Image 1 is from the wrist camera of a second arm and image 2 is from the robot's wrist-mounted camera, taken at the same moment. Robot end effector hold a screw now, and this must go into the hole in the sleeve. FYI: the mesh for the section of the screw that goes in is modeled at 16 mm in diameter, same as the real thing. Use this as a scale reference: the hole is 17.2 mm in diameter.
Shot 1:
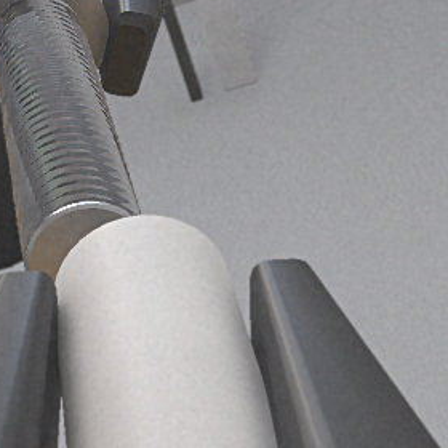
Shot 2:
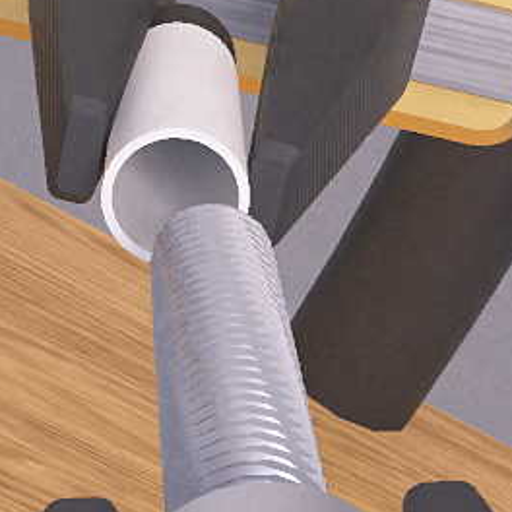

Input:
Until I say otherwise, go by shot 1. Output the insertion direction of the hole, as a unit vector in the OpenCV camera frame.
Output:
[0.12, 0.35, -0.93]

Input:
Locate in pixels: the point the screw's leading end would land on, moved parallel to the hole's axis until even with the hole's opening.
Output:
(96, 317)

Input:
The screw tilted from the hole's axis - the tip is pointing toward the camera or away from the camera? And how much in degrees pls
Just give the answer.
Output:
Away, 1°

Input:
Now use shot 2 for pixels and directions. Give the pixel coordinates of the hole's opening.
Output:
(175, 198)

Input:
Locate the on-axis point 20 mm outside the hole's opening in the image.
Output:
(174, 254)

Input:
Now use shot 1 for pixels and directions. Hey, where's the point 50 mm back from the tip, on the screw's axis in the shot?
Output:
(52, 99)

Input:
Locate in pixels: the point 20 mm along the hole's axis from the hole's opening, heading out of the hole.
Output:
(125, 211)

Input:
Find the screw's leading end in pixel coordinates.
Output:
(88, 261)

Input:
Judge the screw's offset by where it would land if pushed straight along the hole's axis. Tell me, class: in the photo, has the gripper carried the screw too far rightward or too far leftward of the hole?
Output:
It has carried it too far leftward.

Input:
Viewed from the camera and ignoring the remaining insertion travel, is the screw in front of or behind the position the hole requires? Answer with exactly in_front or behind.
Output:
behind

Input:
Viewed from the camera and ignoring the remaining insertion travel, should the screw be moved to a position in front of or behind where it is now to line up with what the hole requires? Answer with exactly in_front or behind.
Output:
in_front

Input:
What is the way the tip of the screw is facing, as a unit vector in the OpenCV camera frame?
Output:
[0.16, 0.36, -0.92]

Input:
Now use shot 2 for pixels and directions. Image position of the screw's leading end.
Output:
(211, 258)

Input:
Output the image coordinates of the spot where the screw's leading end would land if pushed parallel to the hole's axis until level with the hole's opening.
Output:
(209, 222)

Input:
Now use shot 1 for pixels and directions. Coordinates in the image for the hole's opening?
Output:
(142, 294)

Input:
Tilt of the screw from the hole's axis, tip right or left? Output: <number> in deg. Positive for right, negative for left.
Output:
+2

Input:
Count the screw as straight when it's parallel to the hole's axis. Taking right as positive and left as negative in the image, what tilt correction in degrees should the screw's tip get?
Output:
-2°

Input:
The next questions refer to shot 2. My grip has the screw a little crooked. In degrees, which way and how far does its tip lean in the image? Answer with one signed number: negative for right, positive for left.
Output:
2°

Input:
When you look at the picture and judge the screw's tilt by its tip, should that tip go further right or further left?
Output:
The tip should go further right.
